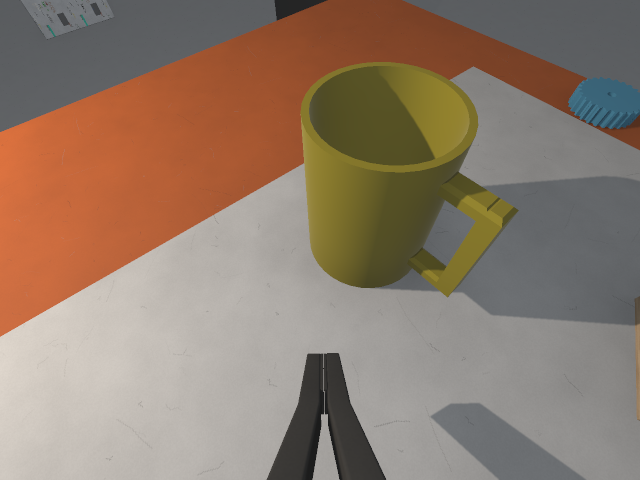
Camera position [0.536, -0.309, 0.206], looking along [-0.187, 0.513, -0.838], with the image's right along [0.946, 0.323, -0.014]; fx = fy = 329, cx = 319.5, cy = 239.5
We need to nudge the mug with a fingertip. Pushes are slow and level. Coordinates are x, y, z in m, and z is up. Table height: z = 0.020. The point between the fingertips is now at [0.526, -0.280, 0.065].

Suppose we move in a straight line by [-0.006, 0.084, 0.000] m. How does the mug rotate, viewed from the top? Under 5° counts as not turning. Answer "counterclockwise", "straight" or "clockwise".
clockwise
